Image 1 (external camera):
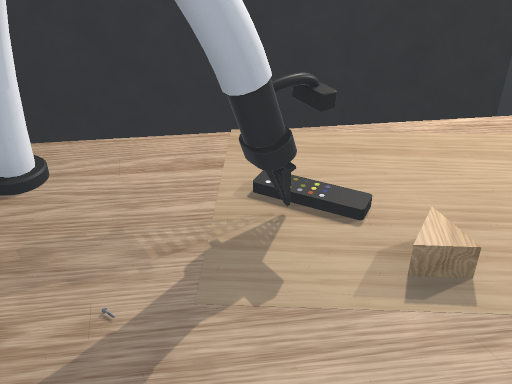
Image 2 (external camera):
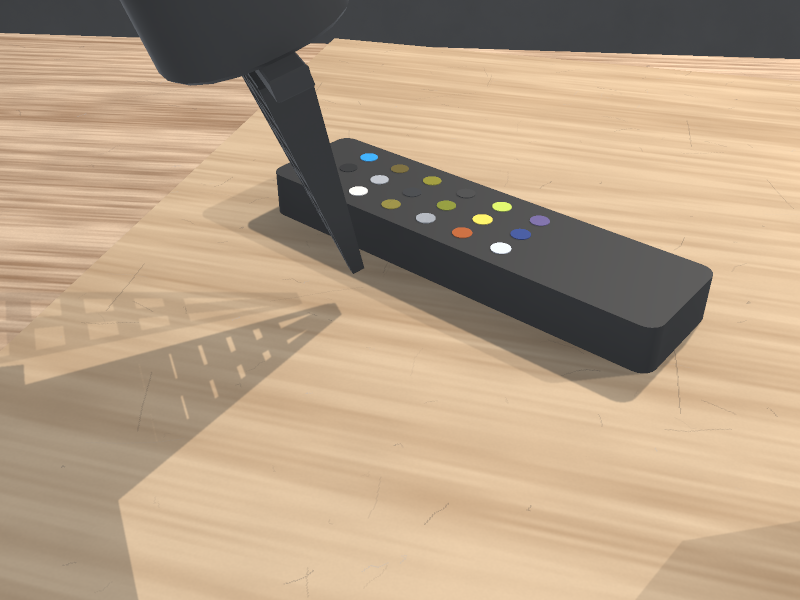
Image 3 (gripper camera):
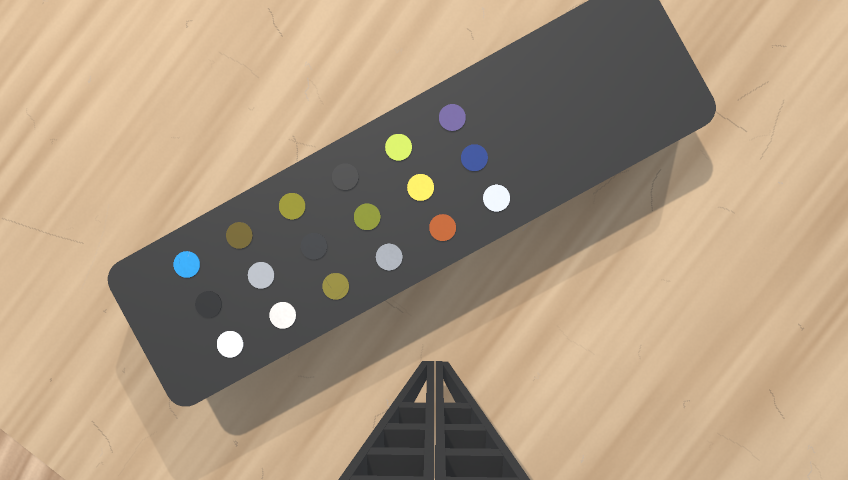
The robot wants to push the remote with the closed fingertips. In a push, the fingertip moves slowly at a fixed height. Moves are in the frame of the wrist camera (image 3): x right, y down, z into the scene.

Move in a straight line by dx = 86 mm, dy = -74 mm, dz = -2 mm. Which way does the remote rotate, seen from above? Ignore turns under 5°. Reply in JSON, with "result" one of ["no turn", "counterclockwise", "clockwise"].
{"result": "no turn"}
